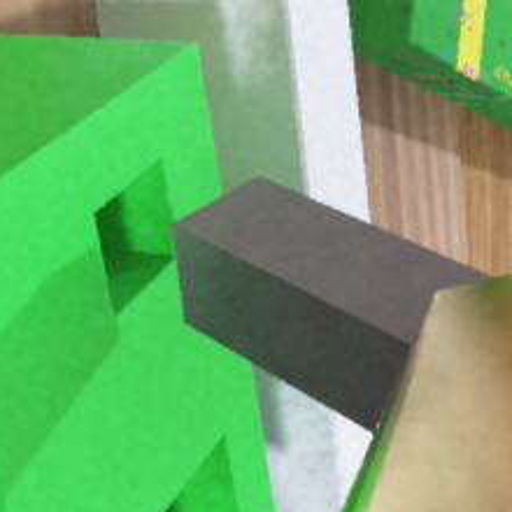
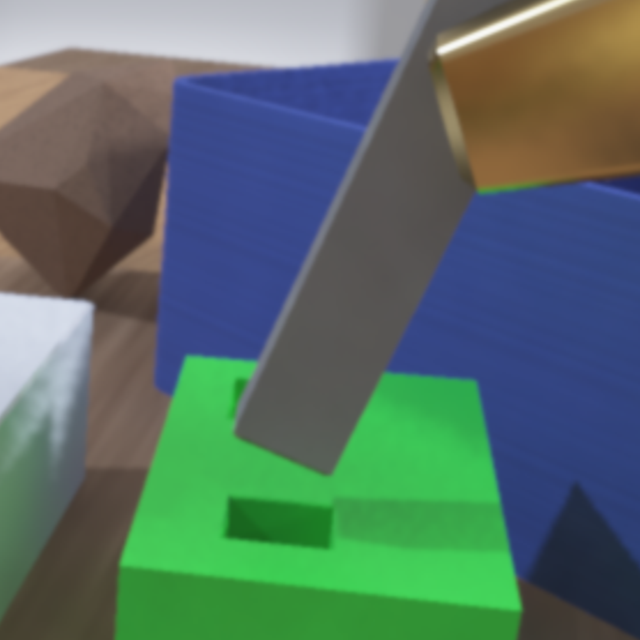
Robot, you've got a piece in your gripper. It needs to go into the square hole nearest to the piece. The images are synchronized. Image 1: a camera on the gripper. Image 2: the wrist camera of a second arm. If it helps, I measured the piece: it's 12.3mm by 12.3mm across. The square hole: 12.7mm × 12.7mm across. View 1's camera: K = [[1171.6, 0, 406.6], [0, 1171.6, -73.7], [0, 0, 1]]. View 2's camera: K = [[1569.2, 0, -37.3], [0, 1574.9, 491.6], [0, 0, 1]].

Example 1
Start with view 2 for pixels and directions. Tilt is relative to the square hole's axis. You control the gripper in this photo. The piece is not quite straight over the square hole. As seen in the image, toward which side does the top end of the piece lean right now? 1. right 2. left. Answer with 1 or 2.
1
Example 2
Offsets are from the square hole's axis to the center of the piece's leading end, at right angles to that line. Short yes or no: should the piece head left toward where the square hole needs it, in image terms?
No
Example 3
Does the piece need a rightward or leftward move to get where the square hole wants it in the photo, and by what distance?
Rightward, 1 mm
